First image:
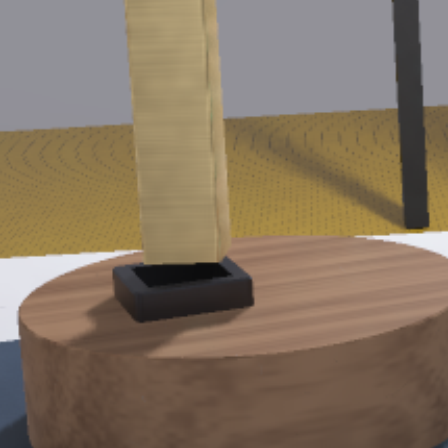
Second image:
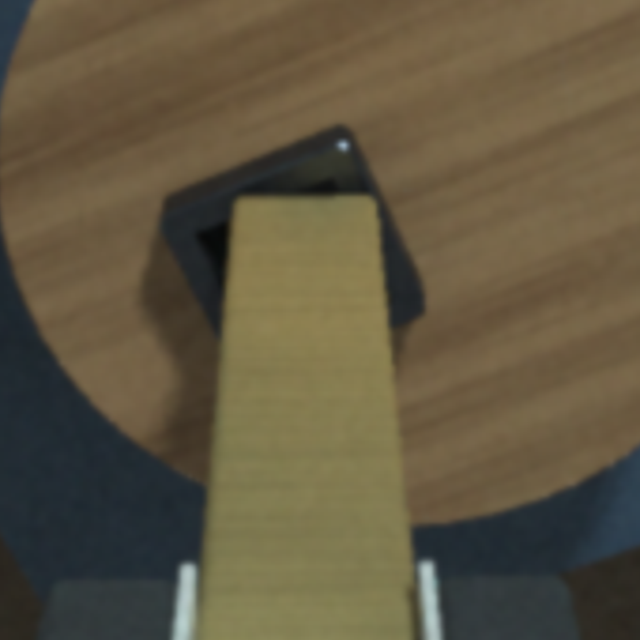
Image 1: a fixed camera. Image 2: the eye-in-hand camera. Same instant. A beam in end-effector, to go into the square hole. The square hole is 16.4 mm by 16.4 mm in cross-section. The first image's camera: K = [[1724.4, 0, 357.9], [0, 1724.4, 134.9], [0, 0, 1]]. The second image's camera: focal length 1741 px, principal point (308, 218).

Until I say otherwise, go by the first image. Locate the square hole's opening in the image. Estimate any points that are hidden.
(180, 271)
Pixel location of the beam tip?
(188, 254)
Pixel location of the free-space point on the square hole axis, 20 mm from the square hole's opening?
(173, 169)
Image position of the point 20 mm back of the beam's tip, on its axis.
(181, 152)
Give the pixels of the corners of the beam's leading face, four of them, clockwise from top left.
(156, 246), (232, 243), (220, 262), (142, 264)
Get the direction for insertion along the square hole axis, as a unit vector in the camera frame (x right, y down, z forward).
[0.06, 0.98, 0.18]
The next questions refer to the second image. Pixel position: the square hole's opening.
(294, 268)
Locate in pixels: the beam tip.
(305, 262)
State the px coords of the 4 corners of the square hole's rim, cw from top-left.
(193, 233), (333, 176), (393, 302), (256, 356)
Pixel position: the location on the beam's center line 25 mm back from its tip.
(306, 373)
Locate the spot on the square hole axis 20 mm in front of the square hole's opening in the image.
(292, 356)
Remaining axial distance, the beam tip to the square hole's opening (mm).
3 mm
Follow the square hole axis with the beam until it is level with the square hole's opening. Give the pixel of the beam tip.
(305, 250)
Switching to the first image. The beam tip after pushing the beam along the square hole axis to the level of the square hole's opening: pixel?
(189, 268)
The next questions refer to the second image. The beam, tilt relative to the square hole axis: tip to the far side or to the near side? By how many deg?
1° to the far side
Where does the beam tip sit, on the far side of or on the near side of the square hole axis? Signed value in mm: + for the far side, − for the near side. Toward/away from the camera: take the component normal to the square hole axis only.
-2
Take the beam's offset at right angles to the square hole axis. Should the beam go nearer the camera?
No
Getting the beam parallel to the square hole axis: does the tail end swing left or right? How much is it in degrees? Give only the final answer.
0°
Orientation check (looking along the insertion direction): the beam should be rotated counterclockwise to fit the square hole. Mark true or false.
True
